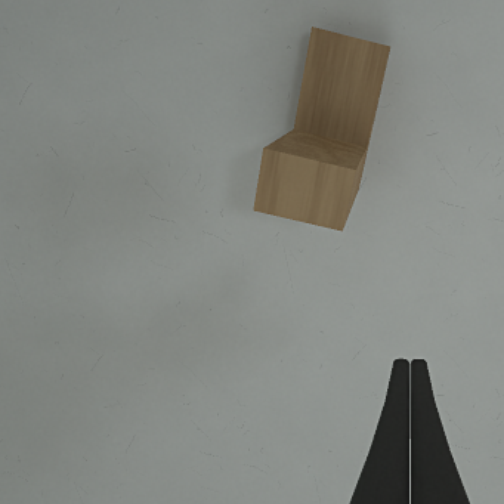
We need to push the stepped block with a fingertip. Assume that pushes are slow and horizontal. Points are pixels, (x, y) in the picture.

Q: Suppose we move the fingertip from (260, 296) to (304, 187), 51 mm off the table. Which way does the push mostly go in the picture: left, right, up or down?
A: up

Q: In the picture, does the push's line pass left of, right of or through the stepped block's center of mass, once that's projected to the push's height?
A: Through it

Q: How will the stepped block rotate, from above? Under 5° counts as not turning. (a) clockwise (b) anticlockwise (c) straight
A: c
